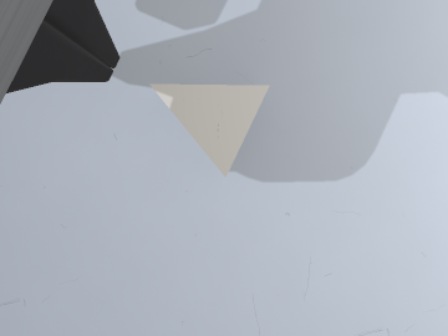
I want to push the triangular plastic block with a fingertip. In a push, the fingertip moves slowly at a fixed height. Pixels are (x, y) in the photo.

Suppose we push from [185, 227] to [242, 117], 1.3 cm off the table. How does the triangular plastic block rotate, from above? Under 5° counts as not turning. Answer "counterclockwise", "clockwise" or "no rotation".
counterclockwise

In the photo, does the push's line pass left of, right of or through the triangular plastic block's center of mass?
Right of it

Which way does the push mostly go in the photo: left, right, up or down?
up
